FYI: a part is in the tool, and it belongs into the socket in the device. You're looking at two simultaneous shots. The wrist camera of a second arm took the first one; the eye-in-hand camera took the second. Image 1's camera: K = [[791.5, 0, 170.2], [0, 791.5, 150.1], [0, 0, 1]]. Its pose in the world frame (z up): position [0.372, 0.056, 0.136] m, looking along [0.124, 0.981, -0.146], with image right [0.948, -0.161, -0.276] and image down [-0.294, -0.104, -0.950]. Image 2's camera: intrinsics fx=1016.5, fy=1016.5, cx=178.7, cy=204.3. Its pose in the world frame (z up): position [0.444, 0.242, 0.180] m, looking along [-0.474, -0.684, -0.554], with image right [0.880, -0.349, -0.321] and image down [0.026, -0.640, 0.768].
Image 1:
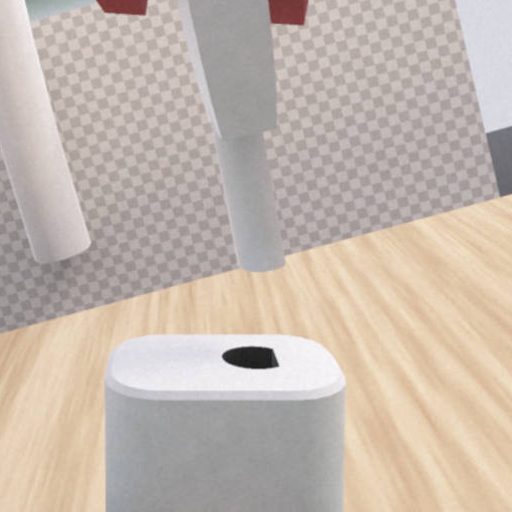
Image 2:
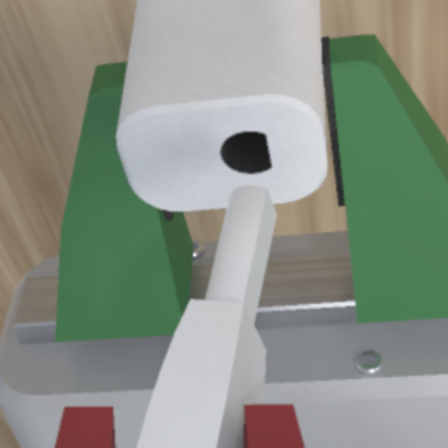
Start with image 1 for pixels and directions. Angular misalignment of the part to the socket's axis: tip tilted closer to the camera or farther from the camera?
Farther

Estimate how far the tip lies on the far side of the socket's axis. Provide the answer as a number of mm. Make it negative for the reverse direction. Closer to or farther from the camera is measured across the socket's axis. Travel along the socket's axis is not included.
2.8

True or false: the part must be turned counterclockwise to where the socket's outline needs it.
False

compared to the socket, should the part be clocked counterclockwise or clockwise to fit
clockwise

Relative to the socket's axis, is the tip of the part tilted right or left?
Right
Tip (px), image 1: (265, 260)
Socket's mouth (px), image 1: (255, 357)
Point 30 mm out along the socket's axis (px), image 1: (257, 114)
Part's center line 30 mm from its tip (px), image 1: (223, 24)
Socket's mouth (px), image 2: (250, 152)
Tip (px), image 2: (257, 200)
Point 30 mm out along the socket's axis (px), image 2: (245, 331)
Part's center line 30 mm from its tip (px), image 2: (208, 421)
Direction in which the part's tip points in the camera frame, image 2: [0.22, -0.83, 0.51]
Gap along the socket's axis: 11.5 mm
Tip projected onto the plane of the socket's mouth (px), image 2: (258, 138)
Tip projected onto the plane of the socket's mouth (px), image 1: (264, 350)
